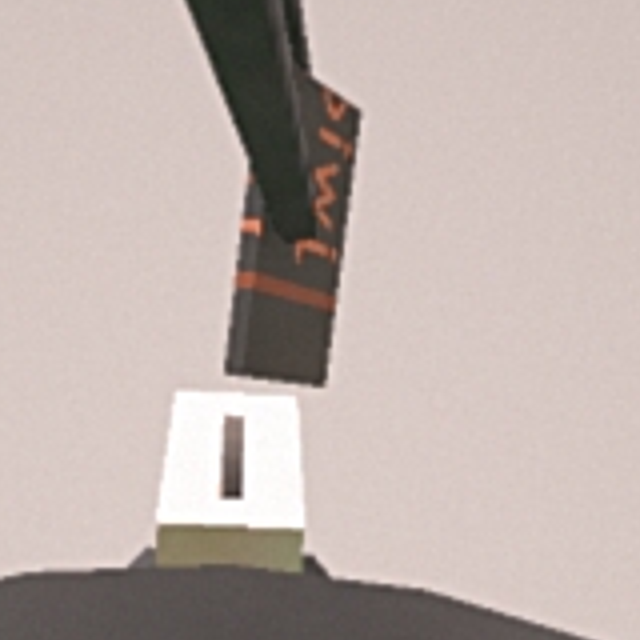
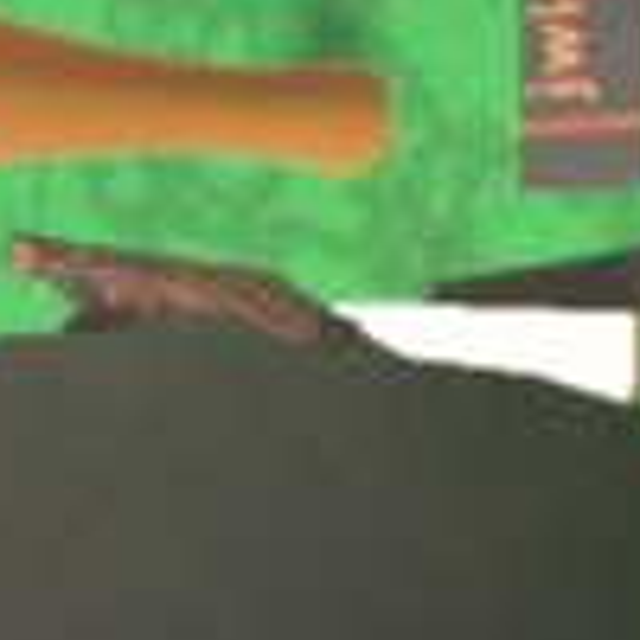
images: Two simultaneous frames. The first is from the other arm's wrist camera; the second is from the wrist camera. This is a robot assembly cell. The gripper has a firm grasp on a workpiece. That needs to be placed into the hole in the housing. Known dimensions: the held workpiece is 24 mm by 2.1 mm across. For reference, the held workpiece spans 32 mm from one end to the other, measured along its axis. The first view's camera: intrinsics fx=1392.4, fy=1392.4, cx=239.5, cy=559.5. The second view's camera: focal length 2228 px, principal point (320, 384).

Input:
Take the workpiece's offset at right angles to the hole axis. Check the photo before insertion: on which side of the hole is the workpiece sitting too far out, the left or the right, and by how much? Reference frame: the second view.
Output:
The left, 1 mm

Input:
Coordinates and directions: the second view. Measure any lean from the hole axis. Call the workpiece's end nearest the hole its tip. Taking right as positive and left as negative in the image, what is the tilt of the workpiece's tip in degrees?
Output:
20°

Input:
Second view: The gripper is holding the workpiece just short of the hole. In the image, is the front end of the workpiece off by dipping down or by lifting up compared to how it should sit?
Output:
down

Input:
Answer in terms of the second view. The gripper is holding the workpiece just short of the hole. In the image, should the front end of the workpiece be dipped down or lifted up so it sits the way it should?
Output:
up

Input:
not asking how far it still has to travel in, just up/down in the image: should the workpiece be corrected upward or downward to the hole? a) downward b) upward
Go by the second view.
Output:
a

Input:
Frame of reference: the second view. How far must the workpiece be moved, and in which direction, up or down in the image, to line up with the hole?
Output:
5 mm down

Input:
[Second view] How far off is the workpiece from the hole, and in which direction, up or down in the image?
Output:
5 mm up

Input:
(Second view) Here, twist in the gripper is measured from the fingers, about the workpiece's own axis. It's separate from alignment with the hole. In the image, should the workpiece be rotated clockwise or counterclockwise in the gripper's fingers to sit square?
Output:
counterclockwise

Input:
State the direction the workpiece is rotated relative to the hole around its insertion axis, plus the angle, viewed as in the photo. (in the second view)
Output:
clockwise, 26°

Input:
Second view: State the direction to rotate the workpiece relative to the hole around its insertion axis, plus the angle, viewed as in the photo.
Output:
counterclockwise, 26°

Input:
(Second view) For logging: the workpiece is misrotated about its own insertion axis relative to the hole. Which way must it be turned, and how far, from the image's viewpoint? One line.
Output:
counterclockwise 26 degrees
